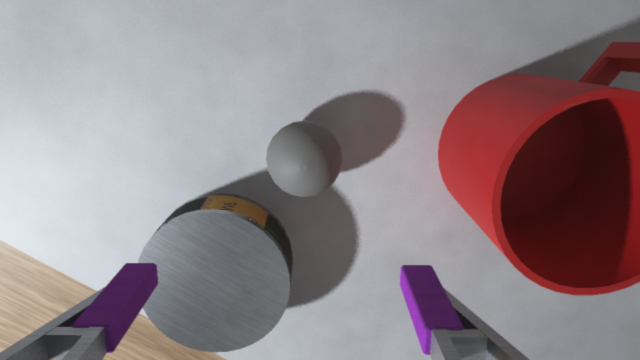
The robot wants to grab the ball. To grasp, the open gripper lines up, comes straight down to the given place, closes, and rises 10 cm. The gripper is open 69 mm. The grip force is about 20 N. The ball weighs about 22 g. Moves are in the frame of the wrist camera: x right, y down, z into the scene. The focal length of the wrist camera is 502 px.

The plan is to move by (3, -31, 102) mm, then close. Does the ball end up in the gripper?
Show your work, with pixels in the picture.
Open fingertips: (232, 171) and (373, 172)
Their height above the table: 49 mm
Way in: clear.
Between the pads: nothing. They close 8 mm short of it.
Answer: No.

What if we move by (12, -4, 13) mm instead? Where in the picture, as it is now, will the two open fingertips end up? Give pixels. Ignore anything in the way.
(211, 253) and (433, 255)

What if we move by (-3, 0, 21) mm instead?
(171, 261) and (382, 263)
